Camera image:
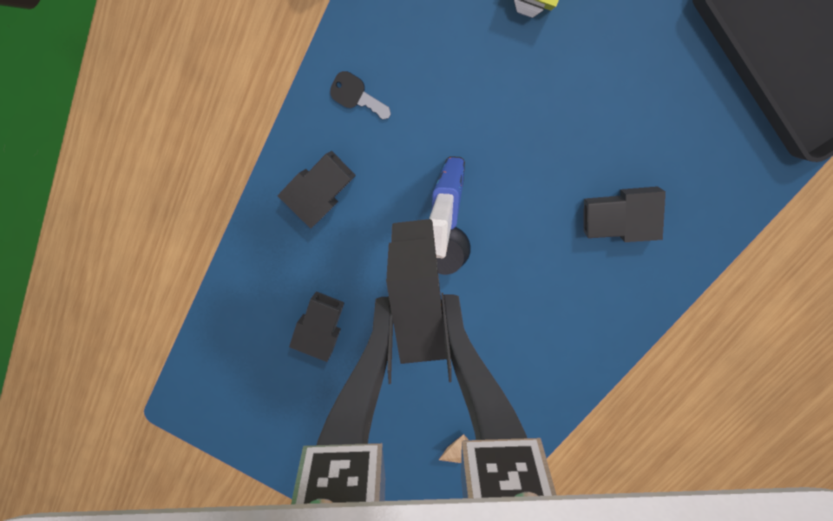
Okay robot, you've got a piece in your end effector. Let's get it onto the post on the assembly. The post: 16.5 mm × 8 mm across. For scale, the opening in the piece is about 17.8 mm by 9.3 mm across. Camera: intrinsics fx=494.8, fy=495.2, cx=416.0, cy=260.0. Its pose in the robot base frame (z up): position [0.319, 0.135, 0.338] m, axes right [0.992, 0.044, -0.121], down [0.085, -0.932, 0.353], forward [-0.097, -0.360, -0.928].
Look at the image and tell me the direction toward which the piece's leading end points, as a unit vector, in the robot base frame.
[-0.14, 0.17, -0.98]
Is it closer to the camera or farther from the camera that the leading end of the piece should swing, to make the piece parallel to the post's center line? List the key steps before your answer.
Leading end at [415, 248]
30 mm back along its center line: [417, 291]
If it were straight, that would be at [404, 277]
The difference has a component of 10.3 px farther from the camera
At about 2.72 px/mm, that's 10.3 / 2.72 = 3.8 mm
Its back end leans asin(3.8 / 30) = 7° that way, so its leading end points closer to the camera
Final answer: farther
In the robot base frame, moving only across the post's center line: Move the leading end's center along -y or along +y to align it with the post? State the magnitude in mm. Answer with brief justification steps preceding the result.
Move right ≈ 7.0 mm, along [0.97, -0.24, 0.00]
Move farther from the camera ≈ -1.9 mm, along [-0.24, -0.97, 0.00]
y: 7.0 × -0.24 + -1.9 × -0.97 = 0.2 mm
Final answer: 0.2 mm +y
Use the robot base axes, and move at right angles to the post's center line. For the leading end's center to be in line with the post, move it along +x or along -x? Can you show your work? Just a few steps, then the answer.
Move right ≈ 7.0 mm, along [0.97, -0.24, 0.00]
Move farther from the camera ≈ -1.9 mm, along [-0.24, -0.97, 0.00]
x: 7.0 × 0.97 + -1.9 × -0.24 = 7.2 mm
Final answer: +x
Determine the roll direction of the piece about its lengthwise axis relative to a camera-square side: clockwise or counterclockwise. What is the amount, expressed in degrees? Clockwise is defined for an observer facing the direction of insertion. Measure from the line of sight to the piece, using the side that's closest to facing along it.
5 deg counterclockwise
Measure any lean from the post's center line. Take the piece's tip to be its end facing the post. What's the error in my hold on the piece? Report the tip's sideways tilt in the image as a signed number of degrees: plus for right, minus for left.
-10°
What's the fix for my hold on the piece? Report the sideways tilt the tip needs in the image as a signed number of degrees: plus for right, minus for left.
10°
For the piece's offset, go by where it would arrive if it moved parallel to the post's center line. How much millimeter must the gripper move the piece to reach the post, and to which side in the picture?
7.0 mm to the right
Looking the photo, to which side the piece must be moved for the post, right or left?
Right
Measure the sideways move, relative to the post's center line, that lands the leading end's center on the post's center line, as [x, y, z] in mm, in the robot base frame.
[7.3, 0.2, 0.0]
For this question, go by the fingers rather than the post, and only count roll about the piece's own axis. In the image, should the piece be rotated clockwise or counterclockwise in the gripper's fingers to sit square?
clockwise
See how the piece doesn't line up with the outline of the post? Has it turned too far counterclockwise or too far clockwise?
counterclockwise
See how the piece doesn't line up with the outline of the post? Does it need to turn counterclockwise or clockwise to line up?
clockwise
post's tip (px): [436, 240]
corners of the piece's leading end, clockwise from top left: [391, 222], [432, 218], [438, 271], [399, 275]
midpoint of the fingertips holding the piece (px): [417, 300]
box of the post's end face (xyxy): [429, 224, 443, 256]
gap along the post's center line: 10.6 mm
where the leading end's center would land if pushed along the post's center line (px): [418, 239]
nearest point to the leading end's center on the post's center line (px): [434, 249]
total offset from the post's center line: 7.3 mm
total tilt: 13 deg
